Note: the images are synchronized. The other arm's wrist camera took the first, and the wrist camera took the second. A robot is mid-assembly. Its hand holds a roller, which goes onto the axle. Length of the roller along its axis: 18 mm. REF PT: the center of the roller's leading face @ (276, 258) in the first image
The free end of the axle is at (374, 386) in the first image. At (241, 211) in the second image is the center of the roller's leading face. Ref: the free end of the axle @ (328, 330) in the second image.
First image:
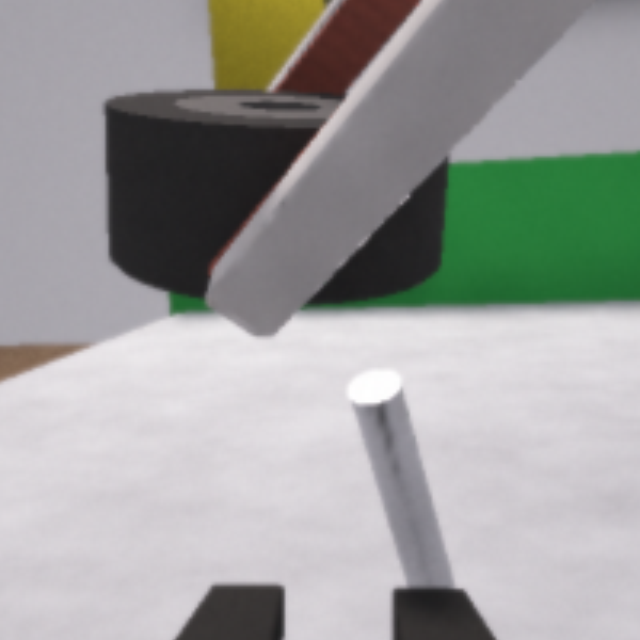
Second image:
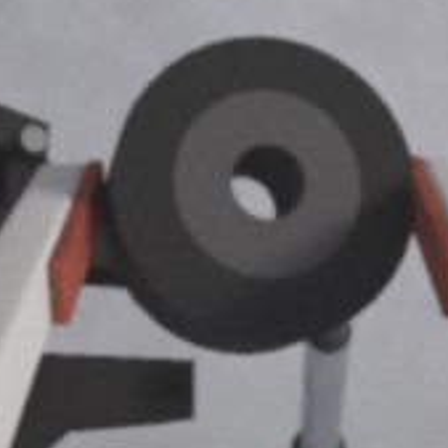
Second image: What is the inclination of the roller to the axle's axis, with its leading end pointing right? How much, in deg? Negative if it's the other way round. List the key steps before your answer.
Leading end at (241, 211)
10 mm back along its center line: (255, 195)
If it were straight, that would be at (238, 174)
The difference has a component of 17.6 px right
At about 7.61 px/mm, that's 17.6 / 7.61 = 2.3 mm
Its rear end leans asin(2.3 / 10) = 13° that way, so its leading end points left
Answer: -13
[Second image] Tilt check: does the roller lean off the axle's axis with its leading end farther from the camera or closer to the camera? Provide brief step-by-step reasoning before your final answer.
Leading end at (241, 211)
10 mm back along its center line: (255, 195)
If it were straight, that would be at (238, 174)
The difference has a component of 18.2 px closer to the camera
At about 6.66 px/mm, that's 18.2 / 6.66 = 2.7 mm
Its rear end leans asin(2.7 / 10) = 16° that way, so its leading end points farther from the camera
Answer: Farther
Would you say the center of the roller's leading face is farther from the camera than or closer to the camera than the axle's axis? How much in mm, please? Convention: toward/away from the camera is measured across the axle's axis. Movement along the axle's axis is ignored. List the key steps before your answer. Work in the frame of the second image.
The second image: leading end at (241, 211), axle at (328, 330)
The first image: leading end at (276, 258), axle at (374, 386)
Let g be the gap along the axis, d the offset away from the second image's camera, and s the offset to the right in the second image
s ≈ -12.9 mm
In the second image it looks 14.7 mm out along the axis: 0.38 g + 0.92 d + 0.09 s = 14.7
In the first image it looks 17.7 mm out along the axis: 0.82 g + 0.09 d + 0.56 s = 17.7
Solving: g = 29.9 mm, d = 4.9 mm
Answer: Farther, 4.9 mm
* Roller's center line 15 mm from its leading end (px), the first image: (279, 130)
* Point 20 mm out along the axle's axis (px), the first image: (340, 267)
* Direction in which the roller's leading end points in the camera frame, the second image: [-0.20, 0.36, 0.91]
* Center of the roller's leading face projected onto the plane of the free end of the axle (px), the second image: (247, 300)
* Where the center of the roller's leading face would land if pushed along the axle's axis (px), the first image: (338, 450)
